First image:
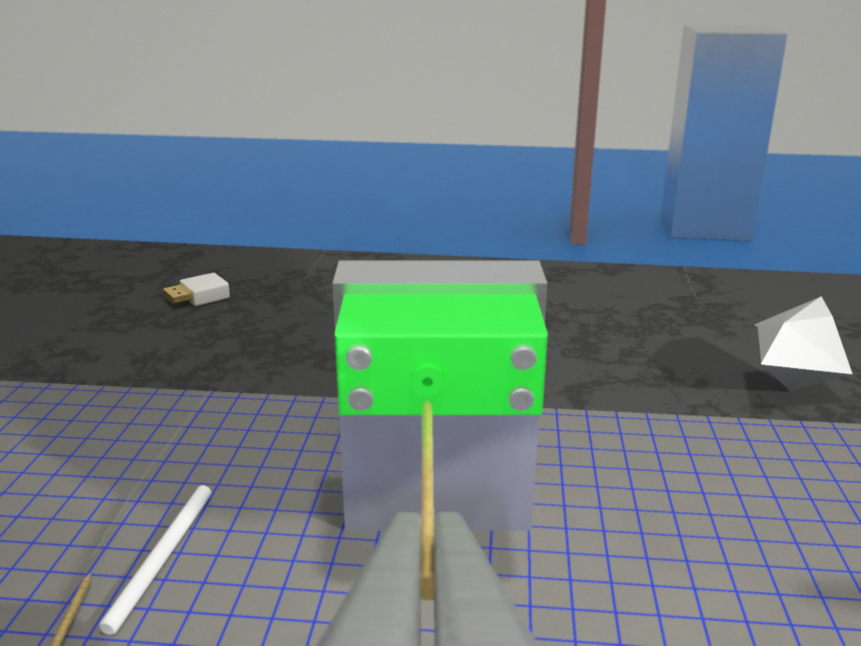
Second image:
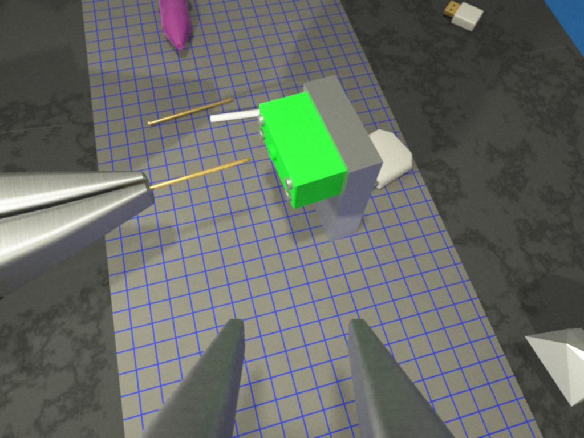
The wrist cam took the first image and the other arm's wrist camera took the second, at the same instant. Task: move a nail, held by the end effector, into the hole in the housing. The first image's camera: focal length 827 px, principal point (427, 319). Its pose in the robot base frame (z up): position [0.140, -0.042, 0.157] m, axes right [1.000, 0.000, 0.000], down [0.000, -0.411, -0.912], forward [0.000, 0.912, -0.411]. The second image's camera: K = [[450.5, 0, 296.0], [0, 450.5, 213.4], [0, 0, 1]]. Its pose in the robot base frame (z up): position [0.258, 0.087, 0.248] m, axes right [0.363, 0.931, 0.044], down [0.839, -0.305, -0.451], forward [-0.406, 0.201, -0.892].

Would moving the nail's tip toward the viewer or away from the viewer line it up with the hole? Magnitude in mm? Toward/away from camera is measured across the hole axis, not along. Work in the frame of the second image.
0.0 mm

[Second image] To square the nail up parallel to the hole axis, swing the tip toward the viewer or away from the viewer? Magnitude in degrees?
0 deg

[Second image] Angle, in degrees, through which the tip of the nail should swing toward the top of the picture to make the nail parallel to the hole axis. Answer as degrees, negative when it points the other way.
0
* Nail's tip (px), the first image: (427, 400)
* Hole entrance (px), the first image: (427, 382)
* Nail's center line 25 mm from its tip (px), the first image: (427, 463)
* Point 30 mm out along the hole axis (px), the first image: (427, 453)
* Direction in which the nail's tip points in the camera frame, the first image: [0.00, -0.41, 0.91]
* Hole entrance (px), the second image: (270, 153)
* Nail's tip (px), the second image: (252, 158)
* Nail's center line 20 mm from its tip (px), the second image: (212, 169)
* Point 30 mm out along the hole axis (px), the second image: (210, 170)
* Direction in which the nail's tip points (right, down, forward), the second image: [0.93, -0.31, 0.20]
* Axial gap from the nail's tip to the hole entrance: 8.8 mm
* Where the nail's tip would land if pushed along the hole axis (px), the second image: (270, 153)
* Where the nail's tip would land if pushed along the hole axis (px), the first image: (427, 381)
